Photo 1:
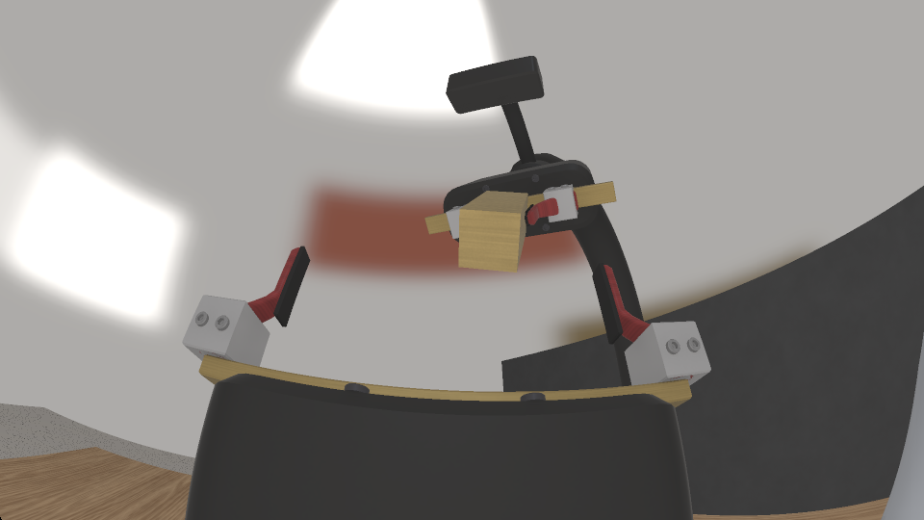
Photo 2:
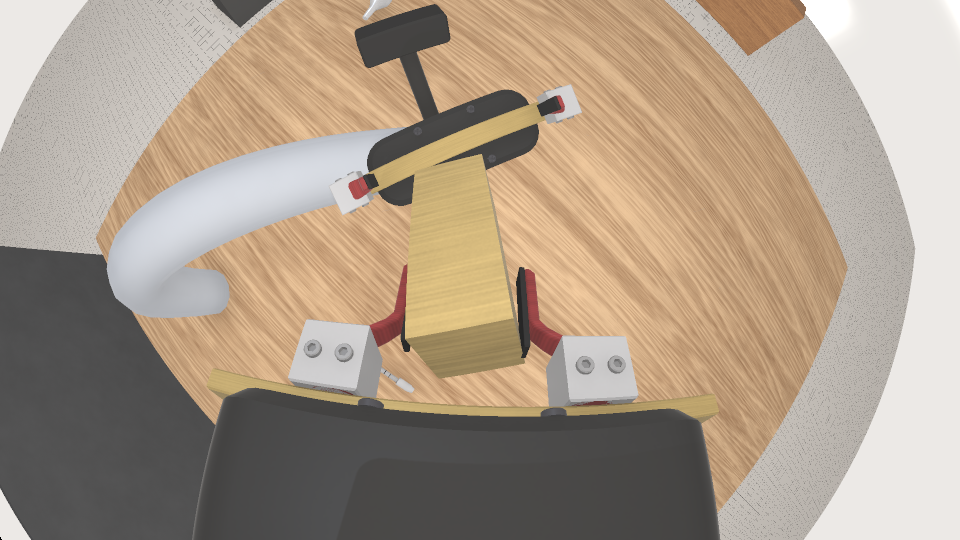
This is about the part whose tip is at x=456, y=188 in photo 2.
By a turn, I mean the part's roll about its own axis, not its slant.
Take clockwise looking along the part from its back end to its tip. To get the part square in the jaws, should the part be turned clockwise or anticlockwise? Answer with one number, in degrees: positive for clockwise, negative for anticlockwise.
16
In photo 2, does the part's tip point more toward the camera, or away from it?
Away
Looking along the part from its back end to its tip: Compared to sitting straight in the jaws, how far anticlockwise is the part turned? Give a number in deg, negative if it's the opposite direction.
16
